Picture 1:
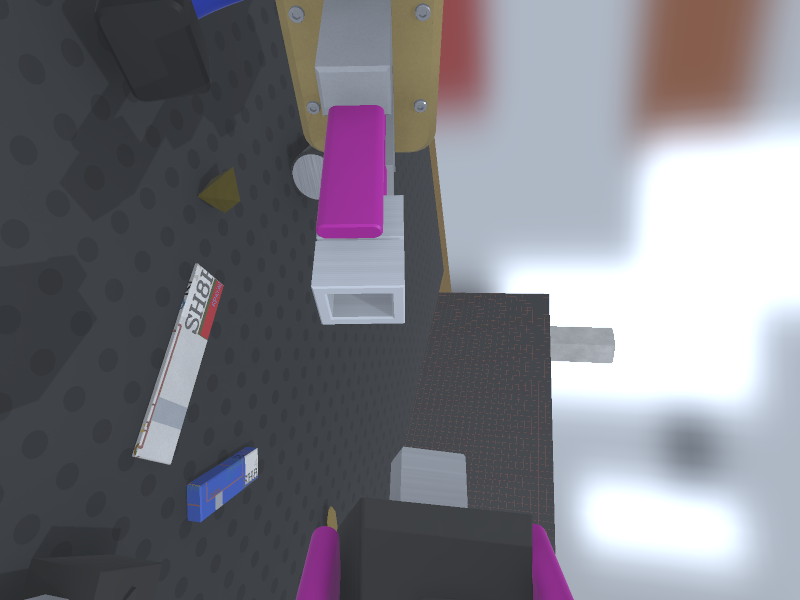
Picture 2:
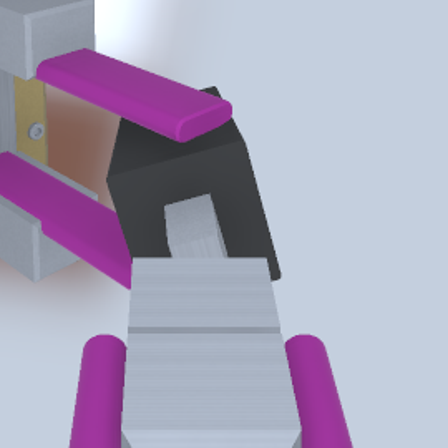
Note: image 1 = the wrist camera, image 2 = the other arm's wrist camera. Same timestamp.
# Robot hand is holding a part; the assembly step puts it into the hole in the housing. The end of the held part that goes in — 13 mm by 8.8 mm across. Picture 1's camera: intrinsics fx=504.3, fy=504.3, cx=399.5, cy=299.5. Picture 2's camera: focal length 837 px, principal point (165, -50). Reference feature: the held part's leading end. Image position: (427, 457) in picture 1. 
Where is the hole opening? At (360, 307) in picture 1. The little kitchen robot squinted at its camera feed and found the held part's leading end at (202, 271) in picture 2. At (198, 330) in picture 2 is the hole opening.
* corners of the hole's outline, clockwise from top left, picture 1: (326, 295), (391, 294), (392, 317), (332, 318)
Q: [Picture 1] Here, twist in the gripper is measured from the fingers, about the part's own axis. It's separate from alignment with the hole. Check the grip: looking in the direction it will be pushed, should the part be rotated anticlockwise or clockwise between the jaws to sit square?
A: It should be rotated anticlockwise between the jaws.
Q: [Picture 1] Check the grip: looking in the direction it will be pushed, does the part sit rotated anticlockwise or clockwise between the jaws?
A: It sits rotated clockwise between the jaws.
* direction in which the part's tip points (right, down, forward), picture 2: [0.06, 0.25, -0.97]
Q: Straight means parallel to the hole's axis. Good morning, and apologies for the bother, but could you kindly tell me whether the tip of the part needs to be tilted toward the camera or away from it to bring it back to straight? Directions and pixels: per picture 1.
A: Toward
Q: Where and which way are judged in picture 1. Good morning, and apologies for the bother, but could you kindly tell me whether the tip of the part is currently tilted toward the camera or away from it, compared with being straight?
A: Away
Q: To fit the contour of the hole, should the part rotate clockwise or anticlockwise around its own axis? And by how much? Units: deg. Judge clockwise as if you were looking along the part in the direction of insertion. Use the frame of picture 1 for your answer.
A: 15.2 degrees anticlockwise
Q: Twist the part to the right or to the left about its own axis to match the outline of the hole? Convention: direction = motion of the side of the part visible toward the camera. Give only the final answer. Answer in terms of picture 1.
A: left
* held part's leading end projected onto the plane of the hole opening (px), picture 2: (213, 427)
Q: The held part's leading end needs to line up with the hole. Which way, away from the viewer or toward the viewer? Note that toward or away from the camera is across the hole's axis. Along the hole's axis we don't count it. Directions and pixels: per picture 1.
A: toward
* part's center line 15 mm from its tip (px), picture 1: (427, 537)
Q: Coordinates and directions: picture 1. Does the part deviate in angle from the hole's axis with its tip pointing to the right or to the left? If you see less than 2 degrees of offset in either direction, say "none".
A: right
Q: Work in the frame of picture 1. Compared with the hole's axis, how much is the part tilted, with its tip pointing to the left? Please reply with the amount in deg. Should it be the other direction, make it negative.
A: -2.4
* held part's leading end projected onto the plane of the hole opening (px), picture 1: (421, 310)
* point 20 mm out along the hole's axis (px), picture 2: (193, 243)
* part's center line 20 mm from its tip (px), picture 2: (192, 207)
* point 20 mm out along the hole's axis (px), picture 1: (357, 385)
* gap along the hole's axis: 34.8 mm
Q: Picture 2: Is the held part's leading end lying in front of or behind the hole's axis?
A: behind
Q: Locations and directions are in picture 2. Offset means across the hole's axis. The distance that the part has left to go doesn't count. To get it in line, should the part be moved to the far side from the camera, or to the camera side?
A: To the camera side, 14.7 mm.
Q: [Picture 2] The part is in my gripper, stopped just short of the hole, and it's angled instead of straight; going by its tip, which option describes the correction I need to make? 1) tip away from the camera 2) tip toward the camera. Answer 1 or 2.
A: 2
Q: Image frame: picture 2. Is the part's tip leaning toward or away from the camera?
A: It's leaning away from the camera.
